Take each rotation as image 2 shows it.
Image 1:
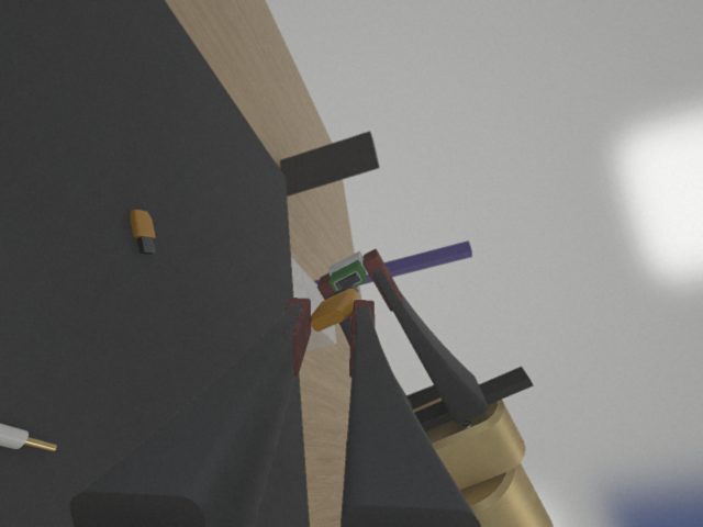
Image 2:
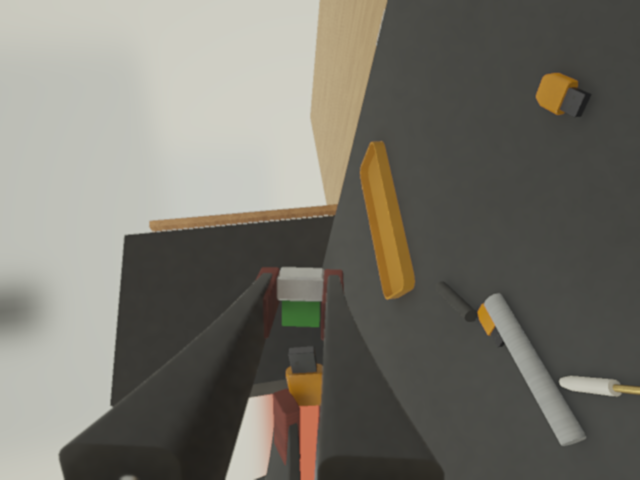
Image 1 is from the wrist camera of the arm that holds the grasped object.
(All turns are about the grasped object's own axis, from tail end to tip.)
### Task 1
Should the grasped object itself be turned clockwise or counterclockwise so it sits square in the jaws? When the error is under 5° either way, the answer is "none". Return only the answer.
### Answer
Counterclockwise
